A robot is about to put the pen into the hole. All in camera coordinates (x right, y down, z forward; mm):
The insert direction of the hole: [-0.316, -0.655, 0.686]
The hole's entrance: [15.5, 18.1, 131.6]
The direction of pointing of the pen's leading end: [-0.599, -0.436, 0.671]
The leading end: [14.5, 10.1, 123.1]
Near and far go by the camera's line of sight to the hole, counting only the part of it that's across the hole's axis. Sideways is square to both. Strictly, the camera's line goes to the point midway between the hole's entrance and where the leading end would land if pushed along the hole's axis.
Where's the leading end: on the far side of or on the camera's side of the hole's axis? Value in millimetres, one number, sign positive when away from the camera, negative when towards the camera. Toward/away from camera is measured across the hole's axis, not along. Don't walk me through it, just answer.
-11.3
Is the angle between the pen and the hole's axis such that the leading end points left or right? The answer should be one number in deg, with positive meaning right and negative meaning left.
-21
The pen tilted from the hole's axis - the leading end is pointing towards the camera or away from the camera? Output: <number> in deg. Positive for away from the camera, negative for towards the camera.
1
